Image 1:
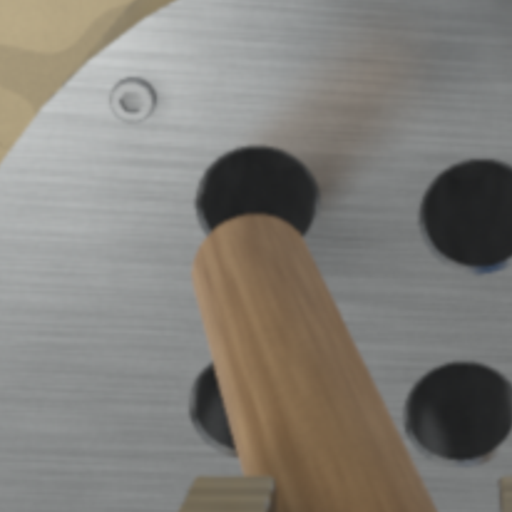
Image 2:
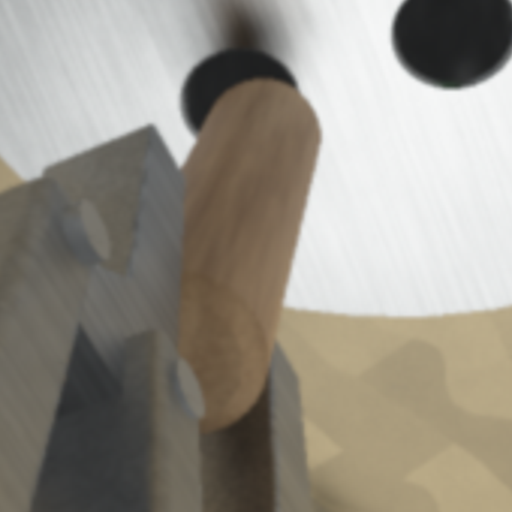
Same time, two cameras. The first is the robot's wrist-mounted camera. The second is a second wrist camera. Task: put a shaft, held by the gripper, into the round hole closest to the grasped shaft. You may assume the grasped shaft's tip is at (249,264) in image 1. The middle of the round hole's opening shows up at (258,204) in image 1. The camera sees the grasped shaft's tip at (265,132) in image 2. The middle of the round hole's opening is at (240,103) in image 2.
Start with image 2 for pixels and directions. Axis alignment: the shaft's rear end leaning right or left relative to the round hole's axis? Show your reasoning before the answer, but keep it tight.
Tip at (265,132)
50 mm back along its center line: (223,239)
If it were straight, that would be at (265,332)
The difference has a component of 43.1 px left
At about 9.29 px/mm, that's 43.1 / 9.29 = 4.6 mm
Its rear end leans asin(4.6 / 50) = 5° that way, so its tip points right
So: left
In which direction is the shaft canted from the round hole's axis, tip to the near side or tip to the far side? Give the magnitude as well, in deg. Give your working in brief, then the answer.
If it were straight, the shaft would be seen about 26° from end-on
It's seen about 14° from end-on
Its rear end leans 26 - 14 = 12° to the near side, so its tip points to the far side
So: far side, 12 degrees
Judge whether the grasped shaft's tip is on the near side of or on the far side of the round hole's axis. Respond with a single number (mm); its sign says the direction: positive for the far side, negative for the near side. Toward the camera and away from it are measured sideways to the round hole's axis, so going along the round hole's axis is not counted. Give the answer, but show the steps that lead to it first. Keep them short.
Image 2: tip at (265,132), round hole at (240,103)
Image 1: tip at (249,264), round hole at (258,204)
Let g be the gap along the axis, d the offset away from image 2's camera, and s the offset to the right in image 2
s ≈ 3.5 mm
In image 2 it looks 3.9 mm out along the axis: 0.42 g + 0.91 d - 0.02 s = 3.9
In image 1 it looks 0.7 mm across the axis (right is positive): -0.98 d - 0.19 s = 0.7
Solving: g = 12.5 mm, d = -1.4 mm
So: -1.4
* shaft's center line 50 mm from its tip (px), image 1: (324,463)
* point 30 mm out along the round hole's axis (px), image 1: (236,294)
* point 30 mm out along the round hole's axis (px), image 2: (237,202)
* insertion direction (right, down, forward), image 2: [0.16, -0.43, 0.89]
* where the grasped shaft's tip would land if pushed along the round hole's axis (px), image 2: (265,94)
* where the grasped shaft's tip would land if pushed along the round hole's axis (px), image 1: (257,230)
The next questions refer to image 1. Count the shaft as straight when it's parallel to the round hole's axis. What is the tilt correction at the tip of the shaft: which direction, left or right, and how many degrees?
Right, 13°
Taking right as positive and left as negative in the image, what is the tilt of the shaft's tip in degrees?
-13°
